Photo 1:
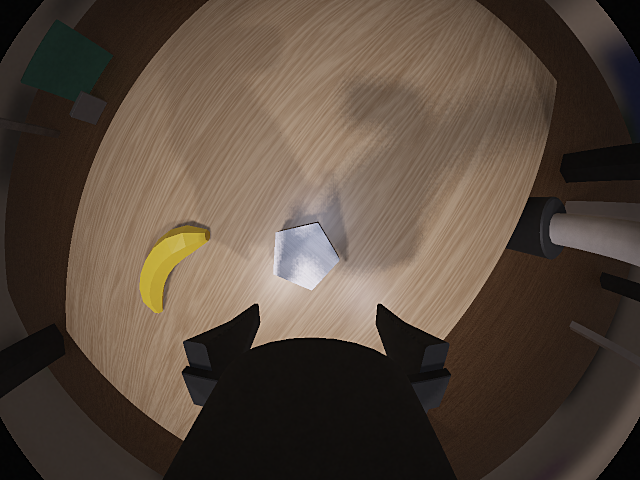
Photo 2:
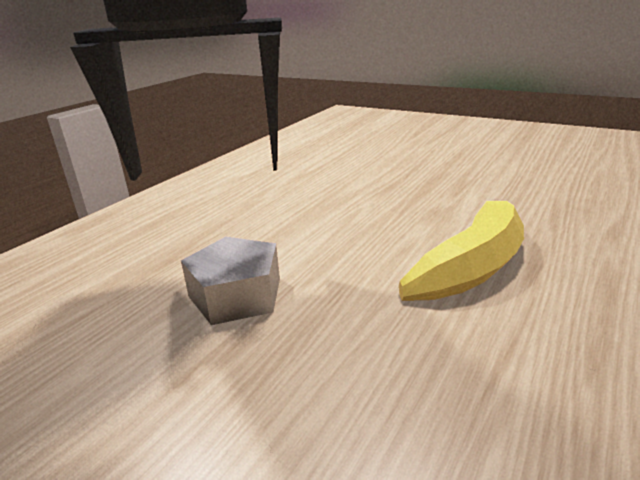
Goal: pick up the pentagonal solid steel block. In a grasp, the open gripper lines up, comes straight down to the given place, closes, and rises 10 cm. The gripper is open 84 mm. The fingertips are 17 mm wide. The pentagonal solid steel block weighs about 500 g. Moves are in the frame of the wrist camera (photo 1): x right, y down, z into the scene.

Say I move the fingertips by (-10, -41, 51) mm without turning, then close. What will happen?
It's held firmly, and lifts cleanly.

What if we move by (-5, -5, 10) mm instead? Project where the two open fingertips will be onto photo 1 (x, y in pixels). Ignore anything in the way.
(256, 303) and (367, 304)

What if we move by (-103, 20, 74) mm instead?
(193, 302) and (260, 308)

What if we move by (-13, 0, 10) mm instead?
(246, 308) and (356, 310)

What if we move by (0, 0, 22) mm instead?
(266, 305) and (369, 305)

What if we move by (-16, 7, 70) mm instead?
(262, 298) and (344, 299)

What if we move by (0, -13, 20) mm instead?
(265, 290) and (371, 290)

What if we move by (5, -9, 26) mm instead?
(273, 293) and (375, 293)

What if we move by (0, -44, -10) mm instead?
(253, 254) and (382, 254)
